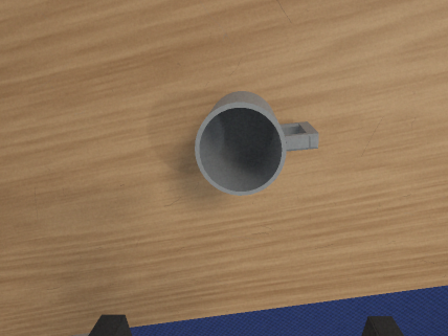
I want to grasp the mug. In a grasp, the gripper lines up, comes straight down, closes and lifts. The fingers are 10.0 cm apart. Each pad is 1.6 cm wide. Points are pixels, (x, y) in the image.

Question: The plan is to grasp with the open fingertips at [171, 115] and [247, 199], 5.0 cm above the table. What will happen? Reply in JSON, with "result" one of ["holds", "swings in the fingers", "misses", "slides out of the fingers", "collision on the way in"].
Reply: {"result": "slides out of the fingers"}
